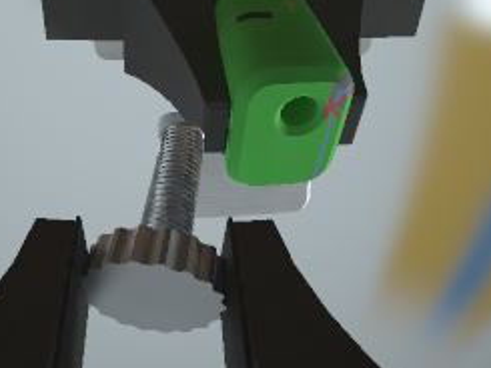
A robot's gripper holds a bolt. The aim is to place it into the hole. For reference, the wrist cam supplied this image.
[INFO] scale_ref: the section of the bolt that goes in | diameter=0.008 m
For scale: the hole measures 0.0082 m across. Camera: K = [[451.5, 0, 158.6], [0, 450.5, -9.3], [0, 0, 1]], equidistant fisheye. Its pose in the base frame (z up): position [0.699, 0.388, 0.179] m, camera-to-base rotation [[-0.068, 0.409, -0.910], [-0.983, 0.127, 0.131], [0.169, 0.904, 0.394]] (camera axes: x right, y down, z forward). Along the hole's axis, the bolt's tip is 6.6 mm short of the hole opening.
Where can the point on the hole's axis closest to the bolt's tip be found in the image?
[309, 137]
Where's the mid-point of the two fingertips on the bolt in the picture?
[154, 249]
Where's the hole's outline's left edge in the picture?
[281, 121]
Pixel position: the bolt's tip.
[184, 137]
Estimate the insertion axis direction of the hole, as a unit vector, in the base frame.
[-1.00, 0.06, -0.02]
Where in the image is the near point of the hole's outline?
[299, 101]
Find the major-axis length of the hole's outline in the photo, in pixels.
40 px
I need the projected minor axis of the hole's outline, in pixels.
28 px
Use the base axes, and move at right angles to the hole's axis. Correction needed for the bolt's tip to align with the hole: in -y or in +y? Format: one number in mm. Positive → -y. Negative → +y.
23.7
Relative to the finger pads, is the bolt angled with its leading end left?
No
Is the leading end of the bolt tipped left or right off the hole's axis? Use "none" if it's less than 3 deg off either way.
Right
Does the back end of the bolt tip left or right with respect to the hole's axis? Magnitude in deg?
Left, 8 deg
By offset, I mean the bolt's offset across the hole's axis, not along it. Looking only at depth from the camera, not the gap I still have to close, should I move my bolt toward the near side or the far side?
Toward the far side.
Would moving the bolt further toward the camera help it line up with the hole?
No
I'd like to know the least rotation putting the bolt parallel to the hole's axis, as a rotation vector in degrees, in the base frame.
[0, -5, -8]
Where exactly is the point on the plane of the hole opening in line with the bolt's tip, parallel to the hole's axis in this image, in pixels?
[182, 114]
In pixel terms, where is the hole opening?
[300, 116]
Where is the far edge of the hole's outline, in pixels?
[302, 130]
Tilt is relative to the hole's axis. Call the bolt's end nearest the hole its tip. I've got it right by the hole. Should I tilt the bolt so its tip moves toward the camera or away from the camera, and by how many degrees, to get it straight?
Tip toward the camera, 6°
